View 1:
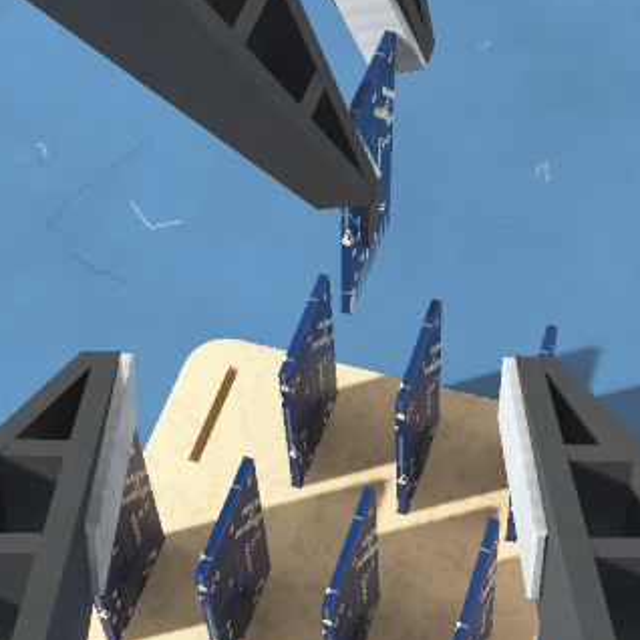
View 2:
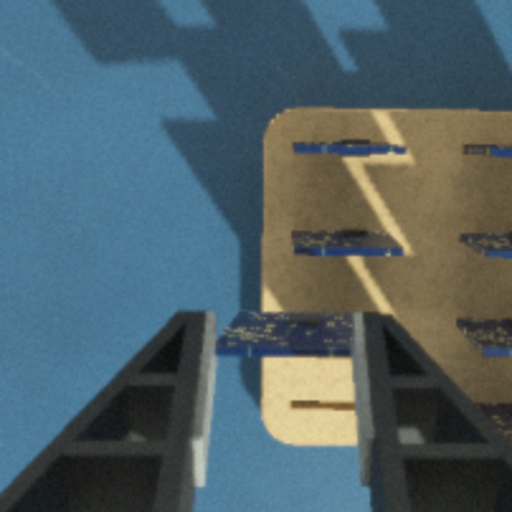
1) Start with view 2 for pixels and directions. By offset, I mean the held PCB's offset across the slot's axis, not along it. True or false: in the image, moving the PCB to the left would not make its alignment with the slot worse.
False
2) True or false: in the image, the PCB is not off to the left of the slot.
False
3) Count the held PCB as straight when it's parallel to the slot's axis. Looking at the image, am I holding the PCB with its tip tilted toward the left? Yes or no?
No
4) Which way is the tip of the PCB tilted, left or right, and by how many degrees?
Right, 4 degrees
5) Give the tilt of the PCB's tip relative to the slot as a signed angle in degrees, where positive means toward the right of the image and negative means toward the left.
+4°
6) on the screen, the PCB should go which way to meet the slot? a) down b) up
a
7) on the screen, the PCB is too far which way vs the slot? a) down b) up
b
